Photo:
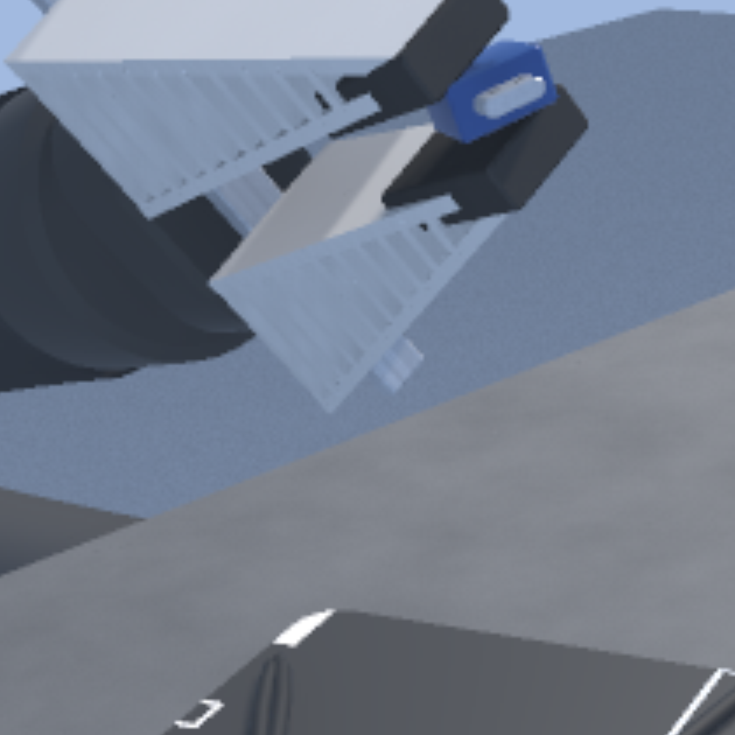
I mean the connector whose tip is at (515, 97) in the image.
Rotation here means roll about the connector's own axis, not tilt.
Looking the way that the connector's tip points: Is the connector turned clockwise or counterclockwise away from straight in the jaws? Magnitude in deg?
18.5° counterclockwise
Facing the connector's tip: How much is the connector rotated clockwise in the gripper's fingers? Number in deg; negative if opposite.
18.5
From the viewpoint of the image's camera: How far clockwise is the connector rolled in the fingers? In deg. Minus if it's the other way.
18.5
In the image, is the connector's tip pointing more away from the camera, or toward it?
Toward
